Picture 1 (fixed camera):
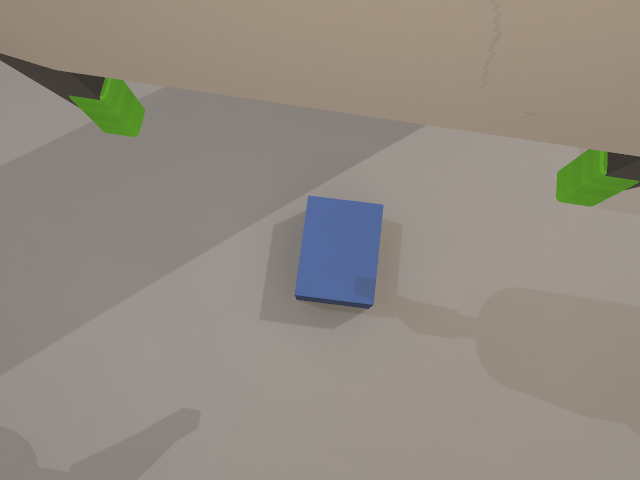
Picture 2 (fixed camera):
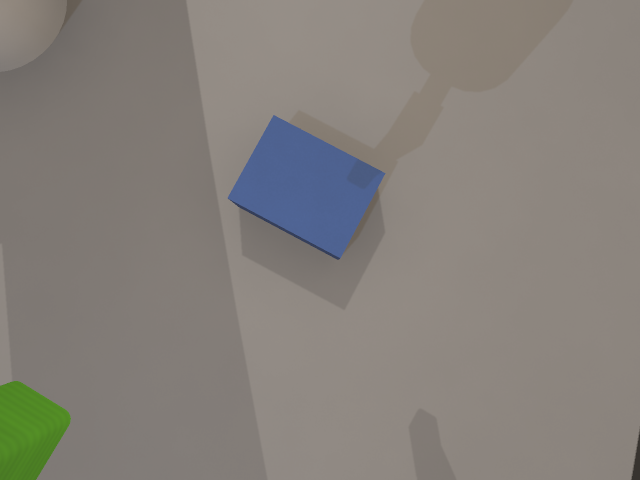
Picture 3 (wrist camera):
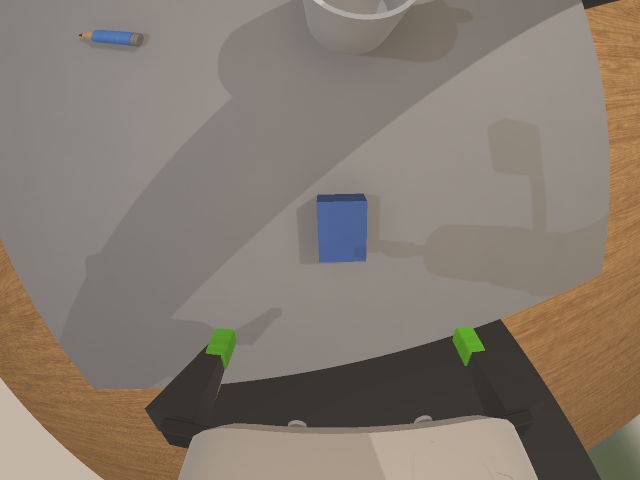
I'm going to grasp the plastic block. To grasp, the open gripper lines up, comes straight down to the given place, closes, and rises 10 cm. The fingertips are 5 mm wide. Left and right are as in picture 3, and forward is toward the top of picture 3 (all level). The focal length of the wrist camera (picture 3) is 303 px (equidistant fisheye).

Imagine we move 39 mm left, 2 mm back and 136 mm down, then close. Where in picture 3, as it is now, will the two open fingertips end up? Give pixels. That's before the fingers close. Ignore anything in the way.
[233, 232] and [350, 232]

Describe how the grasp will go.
A finger hits the plastic block on the way in.

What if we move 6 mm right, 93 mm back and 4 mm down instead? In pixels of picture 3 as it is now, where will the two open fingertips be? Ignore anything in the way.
[270, 434] and [421, 431]

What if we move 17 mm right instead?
[271, 337] and [483, 331]

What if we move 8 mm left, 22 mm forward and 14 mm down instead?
[219, 279] and [437, 280]

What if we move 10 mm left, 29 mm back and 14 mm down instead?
[233, 357] and [417, 358]

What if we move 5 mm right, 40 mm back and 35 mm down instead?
[266, 348] and [427, 346]

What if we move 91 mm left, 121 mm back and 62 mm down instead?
[179, 384] and [287, 396]

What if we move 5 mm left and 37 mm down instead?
[243, 292] and [422, 293]
